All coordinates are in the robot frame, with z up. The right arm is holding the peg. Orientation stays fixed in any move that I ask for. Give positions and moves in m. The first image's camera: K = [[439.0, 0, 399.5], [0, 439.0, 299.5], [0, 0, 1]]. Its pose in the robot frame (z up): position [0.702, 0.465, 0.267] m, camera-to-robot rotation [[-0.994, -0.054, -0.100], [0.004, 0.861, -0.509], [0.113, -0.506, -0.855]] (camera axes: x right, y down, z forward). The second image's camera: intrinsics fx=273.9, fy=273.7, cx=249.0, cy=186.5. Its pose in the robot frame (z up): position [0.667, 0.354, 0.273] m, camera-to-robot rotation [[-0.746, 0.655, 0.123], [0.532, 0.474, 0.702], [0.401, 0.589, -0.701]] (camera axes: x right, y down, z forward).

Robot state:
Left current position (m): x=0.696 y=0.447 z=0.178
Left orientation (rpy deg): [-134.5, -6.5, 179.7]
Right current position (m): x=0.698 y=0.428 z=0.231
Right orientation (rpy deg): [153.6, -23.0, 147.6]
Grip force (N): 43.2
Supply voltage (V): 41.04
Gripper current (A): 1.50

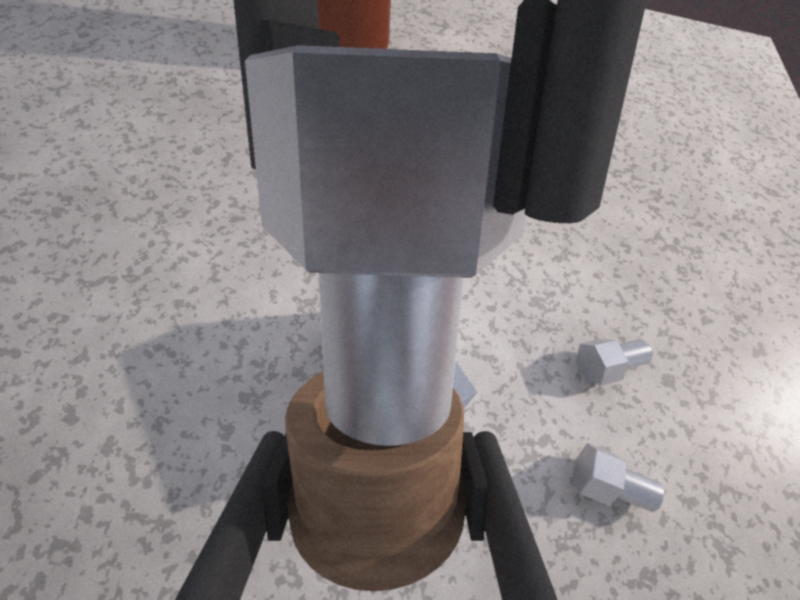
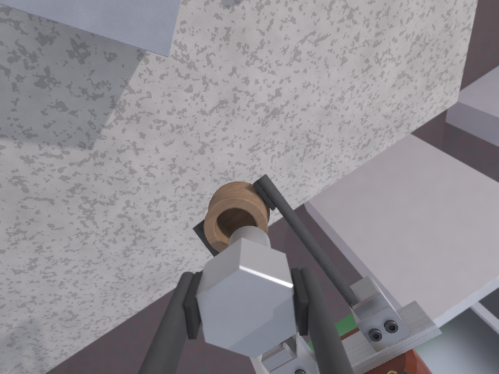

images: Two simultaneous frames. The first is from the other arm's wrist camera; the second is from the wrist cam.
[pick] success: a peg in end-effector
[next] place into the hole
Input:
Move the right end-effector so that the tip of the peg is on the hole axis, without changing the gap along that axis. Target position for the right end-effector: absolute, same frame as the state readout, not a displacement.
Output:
x=0.700 y=0.422 z=0.227

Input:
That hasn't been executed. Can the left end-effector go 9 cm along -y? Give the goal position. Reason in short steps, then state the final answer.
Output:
Now at x=0.696 y=0.447 z=0.178
Move by x=0.000 y=-0.090 z=0.000
x: 0.696 + 0.000 = 0.696
y: 0.447 - 0.090 = 0.357
z: 0.178 + 0.000 = 0.178
=> x=0.696 y=0.357 z=0.178
